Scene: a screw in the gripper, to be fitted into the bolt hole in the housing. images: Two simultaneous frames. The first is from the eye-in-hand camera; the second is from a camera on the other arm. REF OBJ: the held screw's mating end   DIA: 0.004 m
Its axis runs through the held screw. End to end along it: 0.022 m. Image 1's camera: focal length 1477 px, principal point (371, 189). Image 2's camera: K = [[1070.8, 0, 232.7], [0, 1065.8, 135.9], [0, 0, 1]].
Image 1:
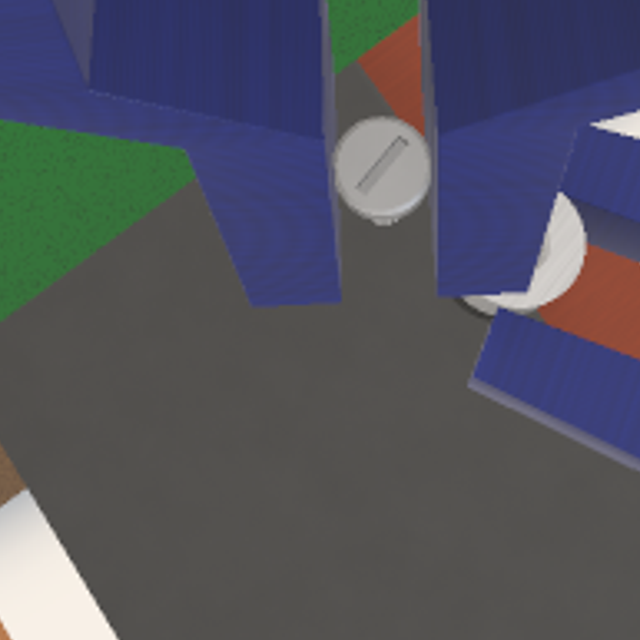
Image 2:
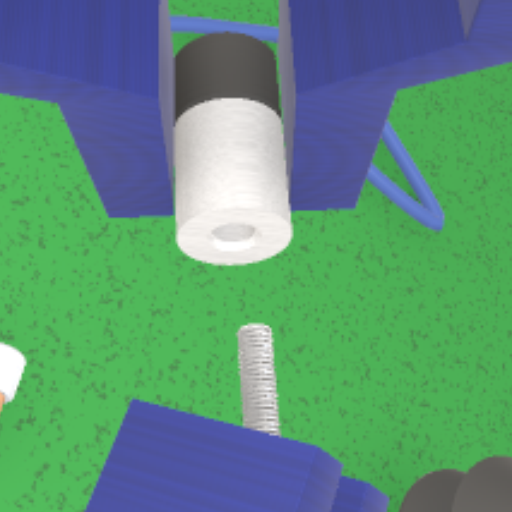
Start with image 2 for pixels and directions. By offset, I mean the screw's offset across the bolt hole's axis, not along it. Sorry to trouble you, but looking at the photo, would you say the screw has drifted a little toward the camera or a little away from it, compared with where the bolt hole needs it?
away
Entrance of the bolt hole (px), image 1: (520, 242)
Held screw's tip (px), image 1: (384, 203)
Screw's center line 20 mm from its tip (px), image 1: (382, 169)
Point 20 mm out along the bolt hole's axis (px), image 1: (546, 215)
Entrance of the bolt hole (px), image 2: (234, 237)
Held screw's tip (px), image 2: (254, 330)
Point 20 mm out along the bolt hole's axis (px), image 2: (245, 421)
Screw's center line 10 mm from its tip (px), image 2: (260, 416)
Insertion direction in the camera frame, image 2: [-0.05, -0.82, 0.57]
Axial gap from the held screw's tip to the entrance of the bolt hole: 4.8 mm
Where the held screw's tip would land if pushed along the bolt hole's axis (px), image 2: (251, 292)
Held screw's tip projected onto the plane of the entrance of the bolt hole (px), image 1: (383, 210)
